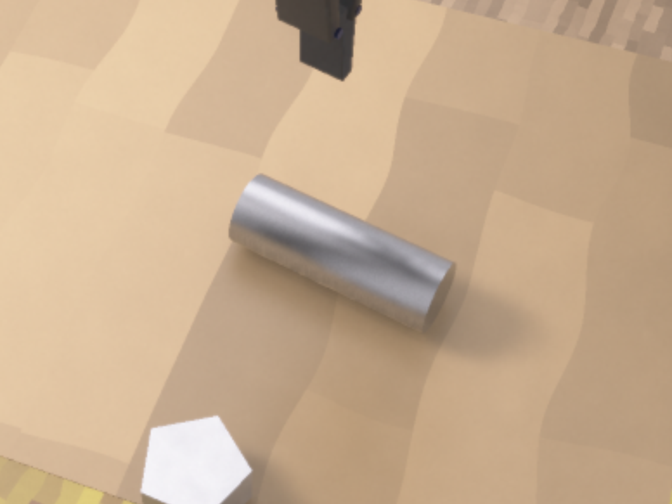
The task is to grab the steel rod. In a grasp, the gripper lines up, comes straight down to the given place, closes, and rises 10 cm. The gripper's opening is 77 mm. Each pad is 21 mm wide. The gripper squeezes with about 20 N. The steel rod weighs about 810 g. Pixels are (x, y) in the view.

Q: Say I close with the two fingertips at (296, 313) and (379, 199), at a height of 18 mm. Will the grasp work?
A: Yes.
